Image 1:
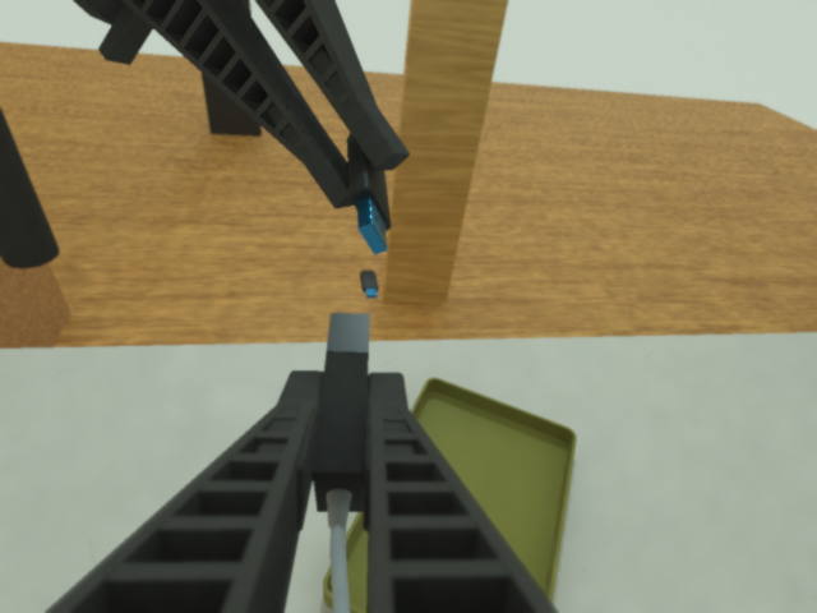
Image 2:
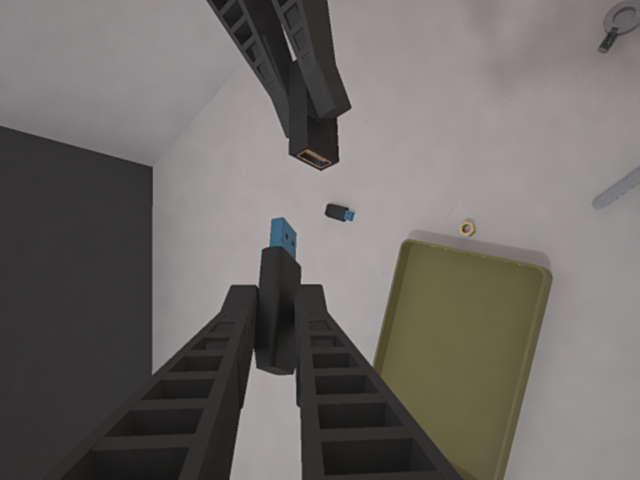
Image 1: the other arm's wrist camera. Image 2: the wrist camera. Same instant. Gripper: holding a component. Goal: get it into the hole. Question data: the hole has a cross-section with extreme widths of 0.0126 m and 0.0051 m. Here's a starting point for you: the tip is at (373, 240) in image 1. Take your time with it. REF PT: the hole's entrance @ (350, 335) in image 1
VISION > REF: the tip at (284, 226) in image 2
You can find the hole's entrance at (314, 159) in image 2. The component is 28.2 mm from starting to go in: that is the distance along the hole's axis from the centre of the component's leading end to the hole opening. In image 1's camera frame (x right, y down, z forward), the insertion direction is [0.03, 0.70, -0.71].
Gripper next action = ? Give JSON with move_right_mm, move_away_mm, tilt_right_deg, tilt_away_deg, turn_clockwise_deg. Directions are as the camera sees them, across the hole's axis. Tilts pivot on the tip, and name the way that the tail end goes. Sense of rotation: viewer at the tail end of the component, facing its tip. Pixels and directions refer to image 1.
{"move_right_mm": -4.9, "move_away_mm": 10.3, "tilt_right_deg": 5, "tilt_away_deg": 7, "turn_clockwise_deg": -25}
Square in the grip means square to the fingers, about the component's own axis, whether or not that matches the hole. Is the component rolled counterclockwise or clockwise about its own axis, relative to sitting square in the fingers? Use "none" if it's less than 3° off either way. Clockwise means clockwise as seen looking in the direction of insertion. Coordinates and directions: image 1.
counterclockwise
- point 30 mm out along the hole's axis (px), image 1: (355, 263)
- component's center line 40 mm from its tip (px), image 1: (366, 158)
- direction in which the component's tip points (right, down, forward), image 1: [0.10, 0.79, -0.61]
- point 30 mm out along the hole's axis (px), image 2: (316, 234)
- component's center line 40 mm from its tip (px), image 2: (277, 345)
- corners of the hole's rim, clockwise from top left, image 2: (297, 155), (307, 150), (330, 162), (321, 167)
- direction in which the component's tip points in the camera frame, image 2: [0.01, -0.88, 0.47]
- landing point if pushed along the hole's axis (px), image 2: (285, 154)
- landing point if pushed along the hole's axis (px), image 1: (371, 308)
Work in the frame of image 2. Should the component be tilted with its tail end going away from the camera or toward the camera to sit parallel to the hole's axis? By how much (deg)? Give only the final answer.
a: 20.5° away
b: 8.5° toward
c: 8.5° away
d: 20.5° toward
c
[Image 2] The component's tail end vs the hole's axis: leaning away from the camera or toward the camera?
toward
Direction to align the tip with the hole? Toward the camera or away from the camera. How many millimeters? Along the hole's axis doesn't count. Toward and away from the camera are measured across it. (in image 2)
away, 3.4 mm
